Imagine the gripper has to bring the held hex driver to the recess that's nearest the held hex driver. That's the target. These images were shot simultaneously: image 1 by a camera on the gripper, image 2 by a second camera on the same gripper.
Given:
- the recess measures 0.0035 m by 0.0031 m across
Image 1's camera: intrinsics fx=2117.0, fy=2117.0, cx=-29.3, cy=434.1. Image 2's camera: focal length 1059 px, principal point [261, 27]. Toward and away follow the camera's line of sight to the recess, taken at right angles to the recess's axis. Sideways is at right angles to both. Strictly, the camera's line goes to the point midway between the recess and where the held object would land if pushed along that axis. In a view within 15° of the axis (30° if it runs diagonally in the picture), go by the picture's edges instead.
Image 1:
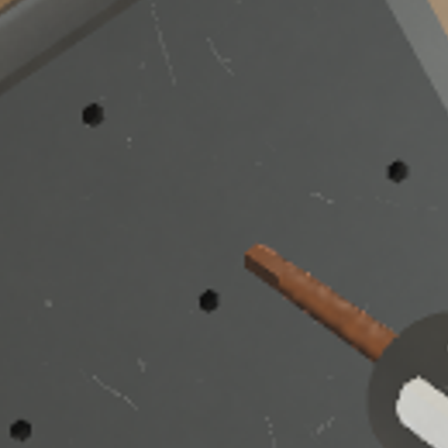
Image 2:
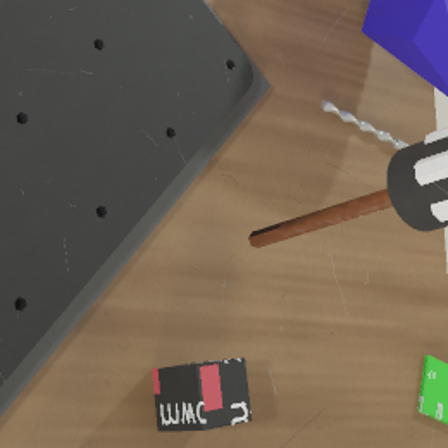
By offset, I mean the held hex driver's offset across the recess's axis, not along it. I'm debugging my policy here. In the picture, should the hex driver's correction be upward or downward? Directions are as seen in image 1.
Upward
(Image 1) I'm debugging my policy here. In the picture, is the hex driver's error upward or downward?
Downward
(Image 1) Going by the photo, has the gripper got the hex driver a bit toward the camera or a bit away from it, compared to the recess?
A bit toward the camera, 2.5 mm.
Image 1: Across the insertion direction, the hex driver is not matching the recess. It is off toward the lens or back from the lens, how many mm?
Toward the lens, 2.5 mm.
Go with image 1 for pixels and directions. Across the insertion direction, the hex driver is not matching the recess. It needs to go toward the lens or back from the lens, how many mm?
Back from the lens, 2.5 mm.
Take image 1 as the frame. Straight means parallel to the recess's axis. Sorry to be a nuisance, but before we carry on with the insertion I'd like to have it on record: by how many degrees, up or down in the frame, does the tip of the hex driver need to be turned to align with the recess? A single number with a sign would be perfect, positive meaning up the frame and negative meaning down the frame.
-2°
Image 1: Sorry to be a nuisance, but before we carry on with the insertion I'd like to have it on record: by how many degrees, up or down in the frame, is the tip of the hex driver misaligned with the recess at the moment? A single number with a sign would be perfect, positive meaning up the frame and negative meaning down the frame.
+2°
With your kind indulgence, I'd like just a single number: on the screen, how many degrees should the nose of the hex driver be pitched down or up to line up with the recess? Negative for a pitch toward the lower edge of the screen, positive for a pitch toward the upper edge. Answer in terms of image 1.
-2°
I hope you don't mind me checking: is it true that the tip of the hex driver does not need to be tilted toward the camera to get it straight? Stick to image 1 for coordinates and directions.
Yes
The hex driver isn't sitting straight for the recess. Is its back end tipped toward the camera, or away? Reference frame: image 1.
Away
